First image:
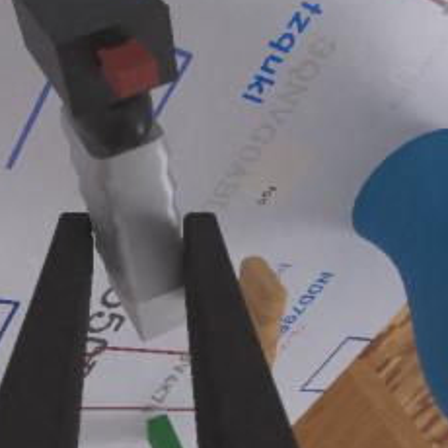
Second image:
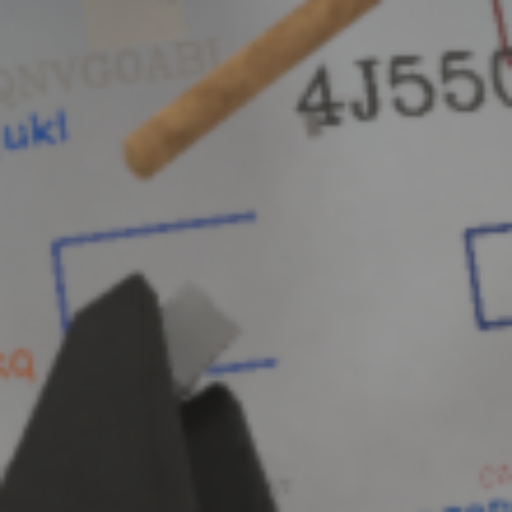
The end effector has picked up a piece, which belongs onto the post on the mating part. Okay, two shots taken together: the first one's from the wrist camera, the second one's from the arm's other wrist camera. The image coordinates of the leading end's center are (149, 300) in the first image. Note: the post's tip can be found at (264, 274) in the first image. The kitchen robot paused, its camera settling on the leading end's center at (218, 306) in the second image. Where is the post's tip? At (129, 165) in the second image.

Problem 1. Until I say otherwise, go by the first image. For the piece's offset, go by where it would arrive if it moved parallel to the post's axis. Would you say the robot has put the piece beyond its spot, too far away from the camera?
No
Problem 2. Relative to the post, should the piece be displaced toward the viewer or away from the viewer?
Away from the viewer
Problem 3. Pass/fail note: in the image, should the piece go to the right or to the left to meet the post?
To the right
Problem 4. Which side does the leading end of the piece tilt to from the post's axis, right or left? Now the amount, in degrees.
Right, 8.4 degrees
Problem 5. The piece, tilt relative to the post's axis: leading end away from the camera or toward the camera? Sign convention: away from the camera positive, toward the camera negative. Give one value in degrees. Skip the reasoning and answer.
-0.5
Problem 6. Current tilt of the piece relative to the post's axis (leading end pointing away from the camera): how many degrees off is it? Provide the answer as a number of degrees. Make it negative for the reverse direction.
-0.5
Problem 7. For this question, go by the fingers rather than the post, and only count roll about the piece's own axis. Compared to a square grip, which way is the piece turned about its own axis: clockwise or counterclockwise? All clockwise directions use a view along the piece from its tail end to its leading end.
Counterclockwise
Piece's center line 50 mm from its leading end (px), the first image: (98, 67)
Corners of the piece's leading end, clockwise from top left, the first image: (107, 280), (155, 261), (194, 321), (143, 343)
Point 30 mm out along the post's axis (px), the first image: (284, 156)
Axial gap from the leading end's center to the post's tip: 3 mm
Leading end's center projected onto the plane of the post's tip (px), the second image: (234, 293)
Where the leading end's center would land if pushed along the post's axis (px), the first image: (149, 310)
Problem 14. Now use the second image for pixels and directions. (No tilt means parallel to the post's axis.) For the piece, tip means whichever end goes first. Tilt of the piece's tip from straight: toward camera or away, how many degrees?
Toward, 3.7°
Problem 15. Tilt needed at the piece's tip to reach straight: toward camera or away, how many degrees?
Away, 3.7°
